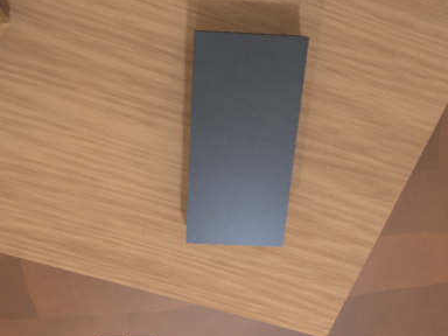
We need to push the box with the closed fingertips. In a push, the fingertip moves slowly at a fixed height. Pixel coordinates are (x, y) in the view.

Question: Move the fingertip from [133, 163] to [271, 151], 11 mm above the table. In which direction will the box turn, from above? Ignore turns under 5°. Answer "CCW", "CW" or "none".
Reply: CCW
